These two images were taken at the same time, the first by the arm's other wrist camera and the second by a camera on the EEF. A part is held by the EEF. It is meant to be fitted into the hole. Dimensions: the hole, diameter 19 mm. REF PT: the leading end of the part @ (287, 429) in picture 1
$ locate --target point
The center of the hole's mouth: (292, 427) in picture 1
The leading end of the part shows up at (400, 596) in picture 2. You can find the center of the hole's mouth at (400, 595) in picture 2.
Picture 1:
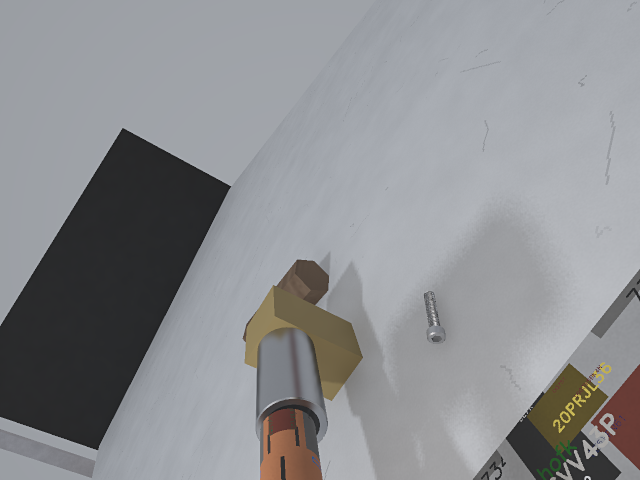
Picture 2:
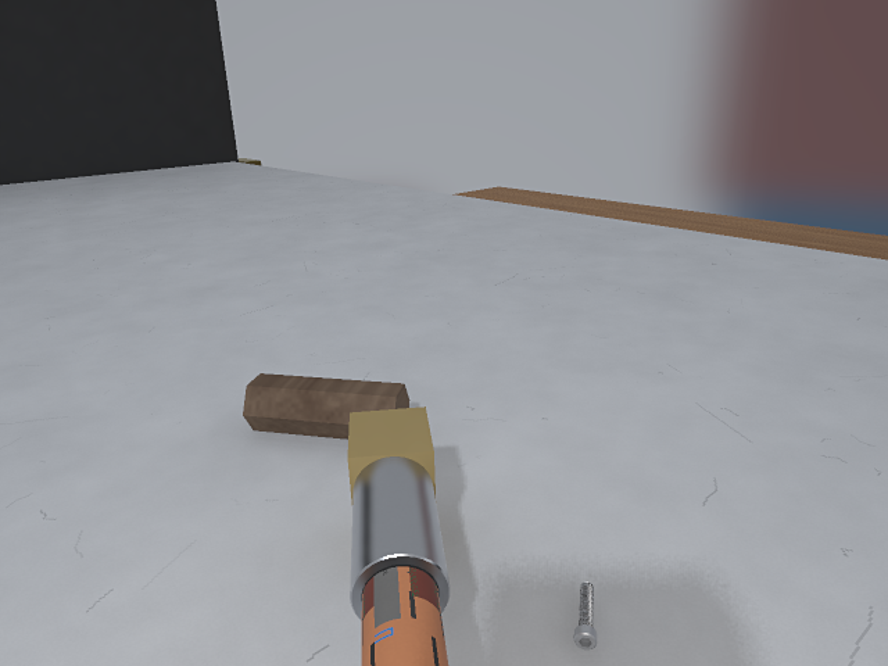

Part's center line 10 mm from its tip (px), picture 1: (289, 453)
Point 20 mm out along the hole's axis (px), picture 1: (295, 476)
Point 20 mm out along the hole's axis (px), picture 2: (405, 664)
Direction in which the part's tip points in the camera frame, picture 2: [-0.10, -0.36, 0.93]
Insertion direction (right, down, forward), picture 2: [-0.10, -0.36, 0.93]
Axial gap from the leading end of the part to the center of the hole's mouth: 1.8 mm
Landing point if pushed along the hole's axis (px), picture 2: (399, 590)
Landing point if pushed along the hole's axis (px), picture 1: (287, 425)
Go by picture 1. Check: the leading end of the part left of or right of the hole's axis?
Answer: Left
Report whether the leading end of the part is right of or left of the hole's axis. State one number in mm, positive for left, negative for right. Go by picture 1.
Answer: 1.4
